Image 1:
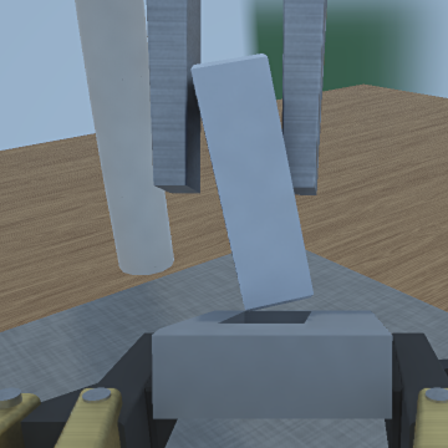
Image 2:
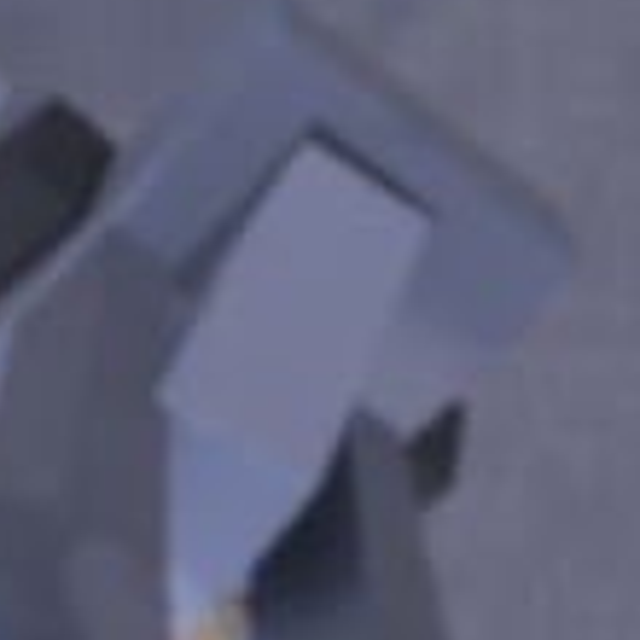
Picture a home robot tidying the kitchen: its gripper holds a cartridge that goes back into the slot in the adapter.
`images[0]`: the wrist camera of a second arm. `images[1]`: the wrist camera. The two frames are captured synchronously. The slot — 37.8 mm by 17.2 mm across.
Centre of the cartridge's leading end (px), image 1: (272, 287)
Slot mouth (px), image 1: (270, 316)
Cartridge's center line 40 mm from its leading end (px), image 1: (234, 110)
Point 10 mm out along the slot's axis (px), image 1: (270, 272)
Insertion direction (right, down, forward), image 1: [0.00, 1.00, 0.04]
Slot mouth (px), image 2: (257, 294)
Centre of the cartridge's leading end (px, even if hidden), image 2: (280, 300)
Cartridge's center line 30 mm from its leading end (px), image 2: (195, 458)
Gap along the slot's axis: 0.7 cm
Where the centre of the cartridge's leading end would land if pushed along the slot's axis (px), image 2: (278, 273)
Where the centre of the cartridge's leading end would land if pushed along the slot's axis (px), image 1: (272, 315)
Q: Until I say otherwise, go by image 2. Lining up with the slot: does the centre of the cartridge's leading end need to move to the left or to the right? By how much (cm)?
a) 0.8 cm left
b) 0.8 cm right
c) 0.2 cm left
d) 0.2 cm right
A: c
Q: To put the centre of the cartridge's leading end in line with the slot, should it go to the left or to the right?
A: Left
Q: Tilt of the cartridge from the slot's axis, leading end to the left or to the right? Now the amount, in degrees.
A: Right, 16.3°
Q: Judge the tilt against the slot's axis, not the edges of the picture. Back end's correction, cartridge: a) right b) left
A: a
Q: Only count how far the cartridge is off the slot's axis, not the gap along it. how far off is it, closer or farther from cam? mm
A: closer, 2 mm
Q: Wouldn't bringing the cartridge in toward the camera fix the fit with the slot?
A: No
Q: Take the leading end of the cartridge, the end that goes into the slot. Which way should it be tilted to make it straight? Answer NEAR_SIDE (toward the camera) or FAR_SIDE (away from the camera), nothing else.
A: FAR_SIDE
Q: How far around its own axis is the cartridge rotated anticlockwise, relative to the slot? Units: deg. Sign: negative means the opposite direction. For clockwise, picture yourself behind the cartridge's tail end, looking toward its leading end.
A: 10.1
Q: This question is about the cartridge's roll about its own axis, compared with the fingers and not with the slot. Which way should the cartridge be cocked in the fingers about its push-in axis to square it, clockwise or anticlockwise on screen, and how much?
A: clockwise, 11.5°
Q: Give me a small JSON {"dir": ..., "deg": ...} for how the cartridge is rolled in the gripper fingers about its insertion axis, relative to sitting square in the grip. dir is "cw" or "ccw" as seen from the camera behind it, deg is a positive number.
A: {"dir": "ccw", "deg": 11.5}
